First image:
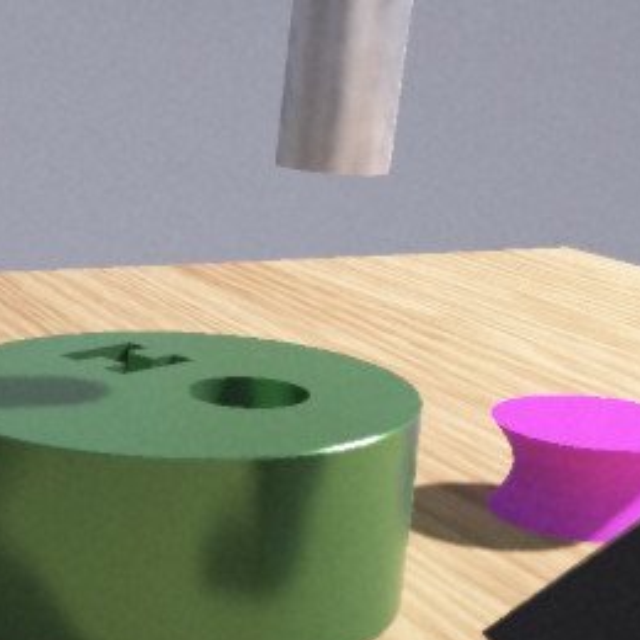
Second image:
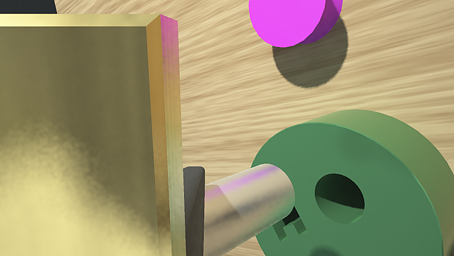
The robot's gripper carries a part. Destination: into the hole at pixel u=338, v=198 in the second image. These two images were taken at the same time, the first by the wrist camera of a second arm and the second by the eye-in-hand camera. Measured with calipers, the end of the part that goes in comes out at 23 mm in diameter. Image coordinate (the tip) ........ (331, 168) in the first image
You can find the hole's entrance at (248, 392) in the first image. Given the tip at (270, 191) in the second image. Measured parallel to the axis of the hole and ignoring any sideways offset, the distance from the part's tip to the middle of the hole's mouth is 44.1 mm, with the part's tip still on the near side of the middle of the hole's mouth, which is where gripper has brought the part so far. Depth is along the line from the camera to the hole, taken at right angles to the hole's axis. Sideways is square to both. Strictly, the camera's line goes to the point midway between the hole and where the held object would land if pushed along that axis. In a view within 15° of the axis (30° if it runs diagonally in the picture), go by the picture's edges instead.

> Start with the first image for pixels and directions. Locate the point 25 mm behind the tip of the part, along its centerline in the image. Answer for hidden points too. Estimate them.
(347, 36)
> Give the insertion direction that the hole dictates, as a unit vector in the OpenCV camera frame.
[-0.02, 0.92, 0.38]
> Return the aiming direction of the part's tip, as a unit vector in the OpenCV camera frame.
[-0.06, 0.92, 0.38]
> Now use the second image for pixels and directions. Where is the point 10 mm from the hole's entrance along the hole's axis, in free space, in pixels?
(328, 205)
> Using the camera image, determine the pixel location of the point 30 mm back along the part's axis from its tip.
(218, 216)
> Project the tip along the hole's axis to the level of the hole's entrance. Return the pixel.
(322, 163)
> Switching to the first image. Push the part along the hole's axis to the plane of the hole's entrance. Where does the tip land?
(314, 380)
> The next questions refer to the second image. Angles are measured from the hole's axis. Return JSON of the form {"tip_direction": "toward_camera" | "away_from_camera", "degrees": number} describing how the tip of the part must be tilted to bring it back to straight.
{"tip_direction": "toward_camera", "degrees": 2}
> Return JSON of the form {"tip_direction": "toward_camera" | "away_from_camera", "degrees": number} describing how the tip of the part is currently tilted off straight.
{"tip_direction": "away_from_camera", "degrees": 2}
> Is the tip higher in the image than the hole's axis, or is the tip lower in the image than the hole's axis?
higher
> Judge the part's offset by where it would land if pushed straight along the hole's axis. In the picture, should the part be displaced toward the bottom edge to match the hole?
Yes
